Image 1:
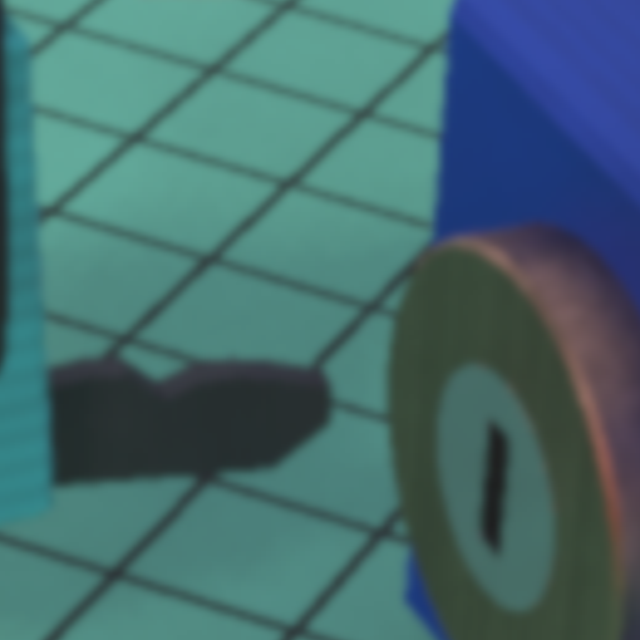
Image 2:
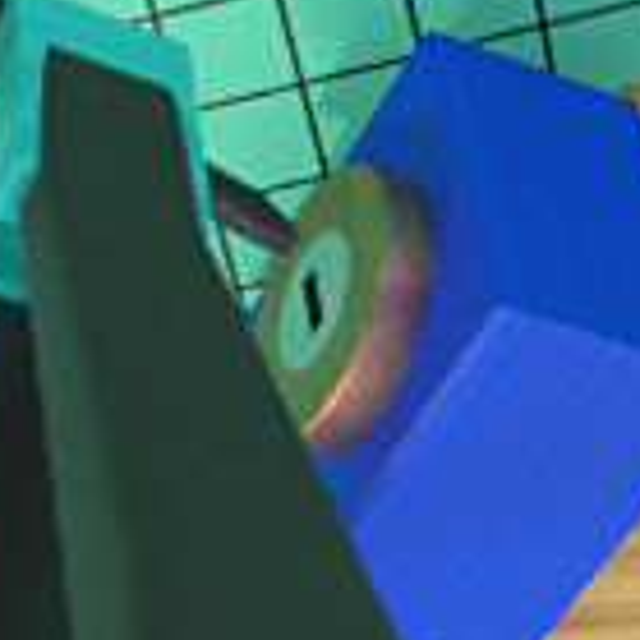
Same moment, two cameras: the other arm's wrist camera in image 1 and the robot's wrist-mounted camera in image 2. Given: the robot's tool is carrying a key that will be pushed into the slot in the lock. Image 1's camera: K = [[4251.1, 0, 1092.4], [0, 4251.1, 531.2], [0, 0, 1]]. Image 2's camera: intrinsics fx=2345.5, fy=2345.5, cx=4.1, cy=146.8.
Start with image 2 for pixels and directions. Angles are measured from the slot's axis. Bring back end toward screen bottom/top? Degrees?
Toward screen bottom, 11°
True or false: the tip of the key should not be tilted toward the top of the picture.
False
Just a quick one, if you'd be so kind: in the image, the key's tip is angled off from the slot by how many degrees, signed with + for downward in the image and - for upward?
+11°
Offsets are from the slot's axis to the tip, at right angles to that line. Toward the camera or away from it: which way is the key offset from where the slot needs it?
Toward
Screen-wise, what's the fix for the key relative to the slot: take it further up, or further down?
Take it further down on the screen.
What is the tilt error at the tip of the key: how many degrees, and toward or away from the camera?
7° away from the camera
